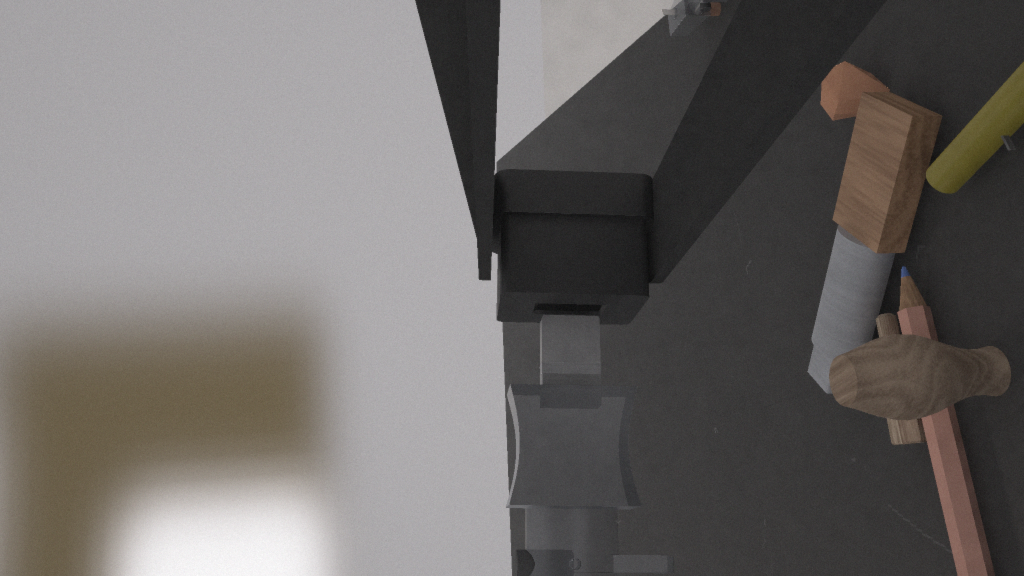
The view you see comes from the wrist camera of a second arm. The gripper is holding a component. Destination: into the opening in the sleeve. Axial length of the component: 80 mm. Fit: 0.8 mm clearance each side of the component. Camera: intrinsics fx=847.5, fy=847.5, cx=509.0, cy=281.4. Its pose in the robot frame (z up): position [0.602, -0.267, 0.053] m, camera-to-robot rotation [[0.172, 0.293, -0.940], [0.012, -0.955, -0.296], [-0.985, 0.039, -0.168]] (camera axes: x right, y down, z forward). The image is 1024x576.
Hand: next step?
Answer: It's lined up and straight, so slide it straight in.
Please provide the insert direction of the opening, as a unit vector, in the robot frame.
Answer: [-0.56, 0.82, -0.10]
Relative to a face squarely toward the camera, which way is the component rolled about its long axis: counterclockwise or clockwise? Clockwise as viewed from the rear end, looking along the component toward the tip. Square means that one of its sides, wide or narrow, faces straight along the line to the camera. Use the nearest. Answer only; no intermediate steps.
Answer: clockwise
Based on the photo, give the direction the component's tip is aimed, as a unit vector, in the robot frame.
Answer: [-0.56, 0.82, -0.10]
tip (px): [569, 318]
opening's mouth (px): [569, 309]
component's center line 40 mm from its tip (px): [571, 531]
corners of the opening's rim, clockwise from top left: [538, 304], [603, 305], [598, 314], [535, 312]
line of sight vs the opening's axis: 74 deg
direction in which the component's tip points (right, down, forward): [0.01, -0.95, 0.30]
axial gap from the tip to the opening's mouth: 2 mm
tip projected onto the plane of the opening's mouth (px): [569, 309]
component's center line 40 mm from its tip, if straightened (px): [571, 531]
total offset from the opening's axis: 0 mm
